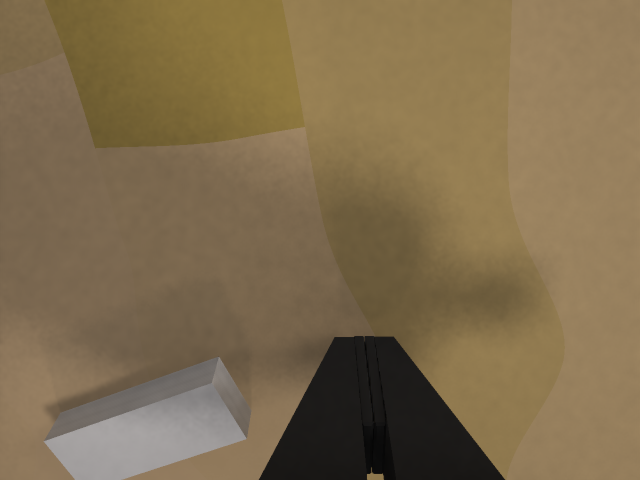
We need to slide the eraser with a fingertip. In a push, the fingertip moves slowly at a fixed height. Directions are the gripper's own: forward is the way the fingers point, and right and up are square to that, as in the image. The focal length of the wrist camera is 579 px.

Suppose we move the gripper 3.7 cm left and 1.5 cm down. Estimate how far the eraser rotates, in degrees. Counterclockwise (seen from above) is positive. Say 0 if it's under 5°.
0

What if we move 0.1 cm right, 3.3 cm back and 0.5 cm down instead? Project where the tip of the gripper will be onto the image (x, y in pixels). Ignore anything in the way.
(378, 477)

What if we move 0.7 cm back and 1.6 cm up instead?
(367, 318)
